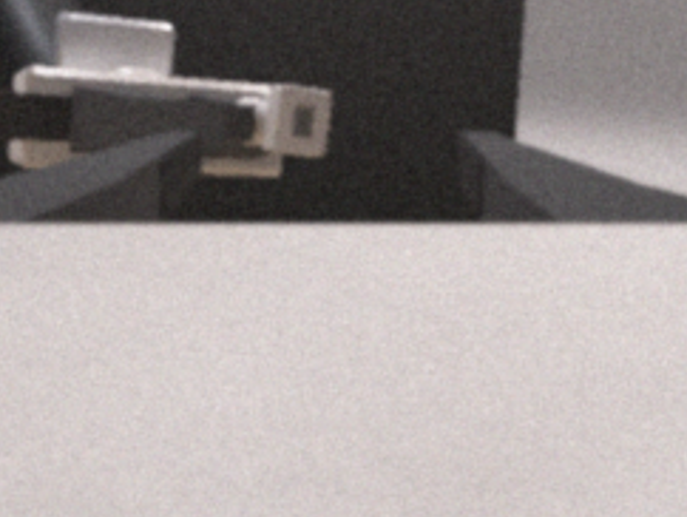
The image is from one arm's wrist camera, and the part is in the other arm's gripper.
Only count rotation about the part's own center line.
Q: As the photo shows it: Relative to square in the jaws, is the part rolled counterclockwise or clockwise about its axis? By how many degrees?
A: 4.0° clockwise
